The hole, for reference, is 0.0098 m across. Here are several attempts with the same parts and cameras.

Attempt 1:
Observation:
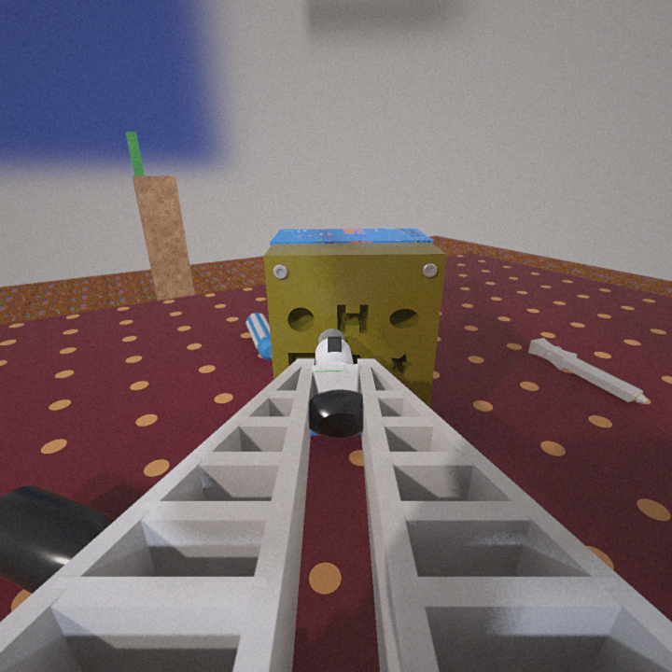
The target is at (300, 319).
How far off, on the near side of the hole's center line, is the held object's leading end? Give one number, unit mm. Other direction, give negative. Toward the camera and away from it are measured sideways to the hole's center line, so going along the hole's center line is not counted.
-4.0
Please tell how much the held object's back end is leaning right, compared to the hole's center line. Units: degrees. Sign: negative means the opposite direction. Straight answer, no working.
2
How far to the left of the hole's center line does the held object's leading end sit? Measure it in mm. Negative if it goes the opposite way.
-11.8
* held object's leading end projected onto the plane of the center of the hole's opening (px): (331, 332)
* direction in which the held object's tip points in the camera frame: [-0.05, -0.39, 0.92]

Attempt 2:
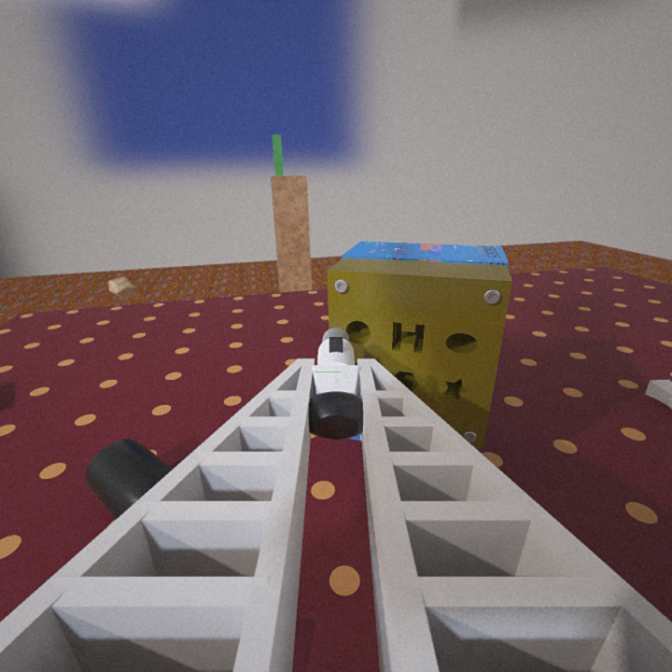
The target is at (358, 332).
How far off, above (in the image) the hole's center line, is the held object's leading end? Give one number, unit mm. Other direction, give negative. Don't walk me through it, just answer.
2.2
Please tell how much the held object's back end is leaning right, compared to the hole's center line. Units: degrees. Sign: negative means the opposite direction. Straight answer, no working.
17
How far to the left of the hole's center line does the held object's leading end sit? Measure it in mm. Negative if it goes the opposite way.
4.8
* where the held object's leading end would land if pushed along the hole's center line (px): (346, 325)
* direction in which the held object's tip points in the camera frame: [0.00, -0.41, 0.91]

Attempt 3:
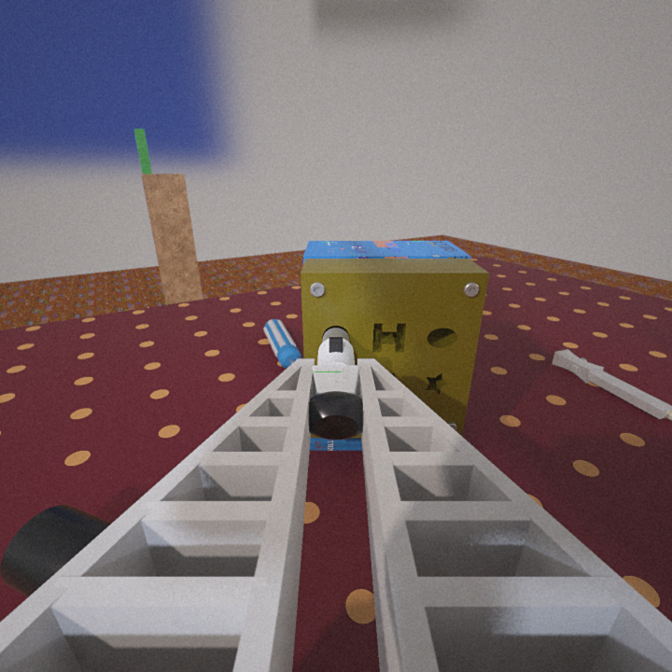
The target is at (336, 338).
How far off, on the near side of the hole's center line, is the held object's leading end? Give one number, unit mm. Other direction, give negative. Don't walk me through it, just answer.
-0.1
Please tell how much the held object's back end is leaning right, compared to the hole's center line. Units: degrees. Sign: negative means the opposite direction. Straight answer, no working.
0
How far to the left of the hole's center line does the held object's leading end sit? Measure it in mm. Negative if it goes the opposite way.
0.0
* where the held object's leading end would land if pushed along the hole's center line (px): (336, 338)
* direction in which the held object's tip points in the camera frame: [0.00, -0.41, 0.91]

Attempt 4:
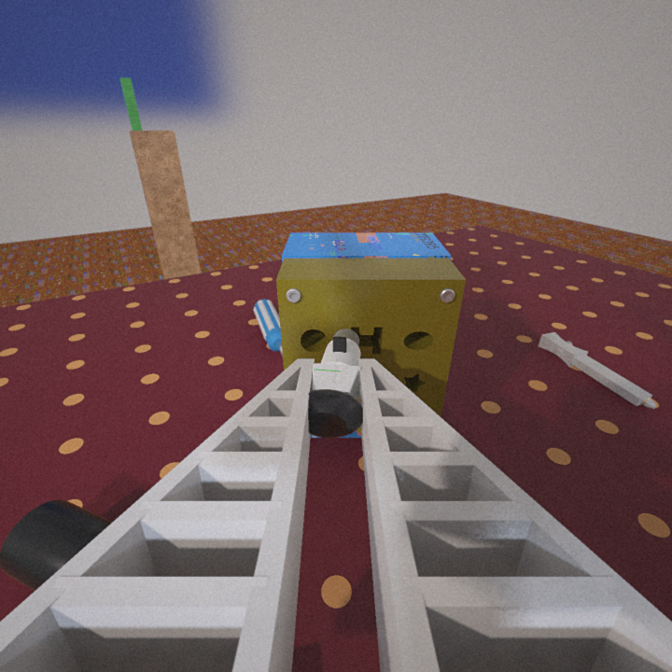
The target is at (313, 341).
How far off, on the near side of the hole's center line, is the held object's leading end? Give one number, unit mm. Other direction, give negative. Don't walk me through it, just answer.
1.9
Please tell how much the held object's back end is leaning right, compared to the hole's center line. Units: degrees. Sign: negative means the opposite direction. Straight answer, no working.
-7
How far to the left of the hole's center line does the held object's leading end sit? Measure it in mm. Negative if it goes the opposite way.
-11.7
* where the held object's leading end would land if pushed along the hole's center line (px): (346, 337)
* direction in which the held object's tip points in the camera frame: [0.13, -0.39, 0.91]

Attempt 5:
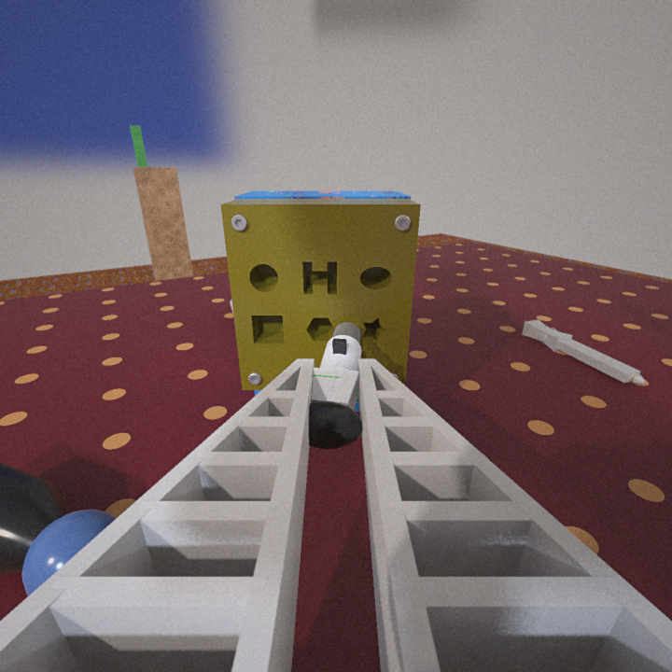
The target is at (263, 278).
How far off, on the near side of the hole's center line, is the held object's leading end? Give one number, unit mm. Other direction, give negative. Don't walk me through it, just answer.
-12.2
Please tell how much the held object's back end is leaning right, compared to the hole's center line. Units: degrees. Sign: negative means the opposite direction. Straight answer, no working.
-6
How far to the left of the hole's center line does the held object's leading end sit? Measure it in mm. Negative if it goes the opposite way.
-32.2
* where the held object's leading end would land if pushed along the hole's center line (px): (347, 329)
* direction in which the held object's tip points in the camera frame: [0.14, -0.52, 0.84]

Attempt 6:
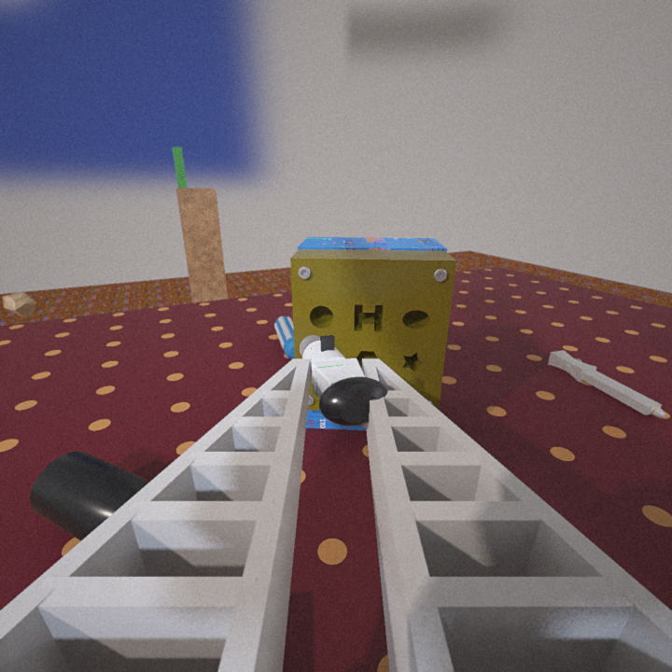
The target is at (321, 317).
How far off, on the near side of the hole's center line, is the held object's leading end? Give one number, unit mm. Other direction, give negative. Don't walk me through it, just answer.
-3.9
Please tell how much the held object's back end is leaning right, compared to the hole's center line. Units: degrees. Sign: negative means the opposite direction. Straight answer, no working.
18
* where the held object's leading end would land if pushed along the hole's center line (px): (319, 325)
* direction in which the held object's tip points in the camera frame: [-0.29, -0.27, 0.92]

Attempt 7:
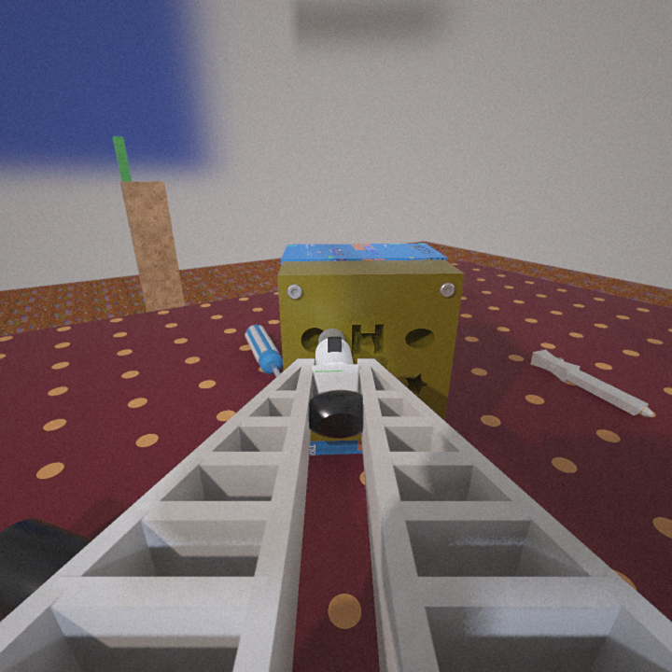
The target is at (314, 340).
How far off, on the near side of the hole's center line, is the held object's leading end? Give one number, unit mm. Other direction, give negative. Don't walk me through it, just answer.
0.1
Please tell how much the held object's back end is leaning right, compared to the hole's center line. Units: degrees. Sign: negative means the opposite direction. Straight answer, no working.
0
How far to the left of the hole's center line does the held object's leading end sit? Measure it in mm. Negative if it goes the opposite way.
-6.2
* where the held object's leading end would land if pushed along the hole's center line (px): (331, 339)
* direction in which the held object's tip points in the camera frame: [-0.05, -0.39, 0.92]
